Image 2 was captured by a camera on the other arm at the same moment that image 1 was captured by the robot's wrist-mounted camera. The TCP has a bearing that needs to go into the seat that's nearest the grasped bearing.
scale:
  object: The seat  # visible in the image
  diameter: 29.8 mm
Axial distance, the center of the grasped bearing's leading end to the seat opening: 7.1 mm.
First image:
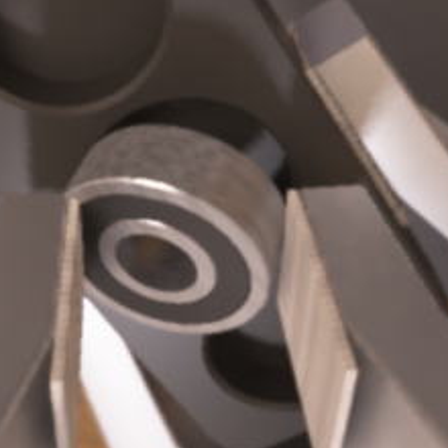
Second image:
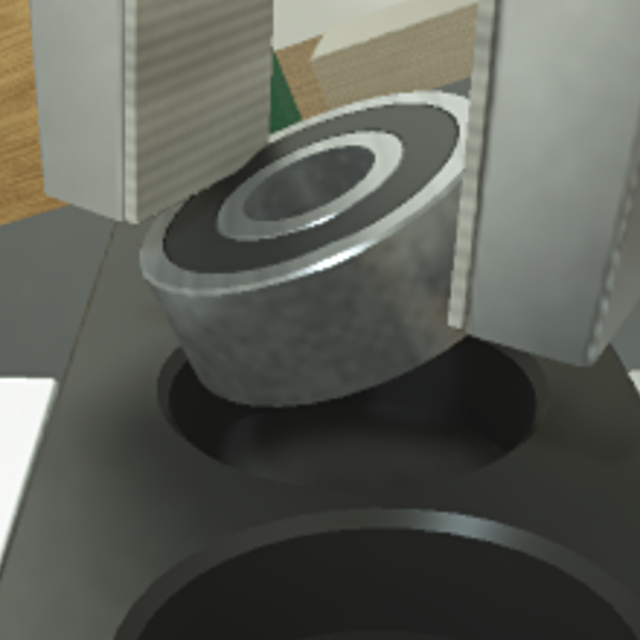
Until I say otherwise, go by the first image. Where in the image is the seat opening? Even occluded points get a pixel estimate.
[189, 197]
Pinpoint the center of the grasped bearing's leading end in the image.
[181, 208]
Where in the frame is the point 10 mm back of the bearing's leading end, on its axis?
[156, 261]
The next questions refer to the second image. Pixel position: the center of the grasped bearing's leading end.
[358, 290]
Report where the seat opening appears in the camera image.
[353, 381]
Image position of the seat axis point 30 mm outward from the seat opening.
[361, 18]
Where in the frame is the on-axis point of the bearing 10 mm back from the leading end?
[310, 186]
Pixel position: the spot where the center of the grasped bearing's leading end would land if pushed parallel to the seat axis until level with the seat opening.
[356, 366]
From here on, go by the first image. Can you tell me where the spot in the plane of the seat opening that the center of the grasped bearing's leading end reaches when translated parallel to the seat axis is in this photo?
[182, 182]
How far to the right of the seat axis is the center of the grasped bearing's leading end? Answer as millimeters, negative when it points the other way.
-1.1
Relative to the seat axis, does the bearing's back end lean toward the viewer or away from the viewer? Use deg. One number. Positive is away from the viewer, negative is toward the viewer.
+15
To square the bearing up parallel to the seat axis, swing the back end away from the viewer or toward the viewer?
toward
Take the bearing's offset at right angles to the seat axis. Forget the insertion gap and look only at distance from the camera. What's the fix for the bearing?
Move it away from the camera.
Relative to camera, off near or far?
Near
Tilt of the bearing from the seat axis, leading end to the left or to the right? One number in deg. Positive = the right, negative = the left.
+18
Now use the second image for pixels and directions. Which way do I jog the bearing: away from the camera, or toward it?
toward
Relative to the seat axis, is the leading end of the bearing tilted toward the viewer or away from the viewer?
away
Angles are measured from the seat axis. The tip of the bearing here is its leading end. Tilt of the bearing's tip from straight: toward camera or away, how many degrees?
Away, 5°
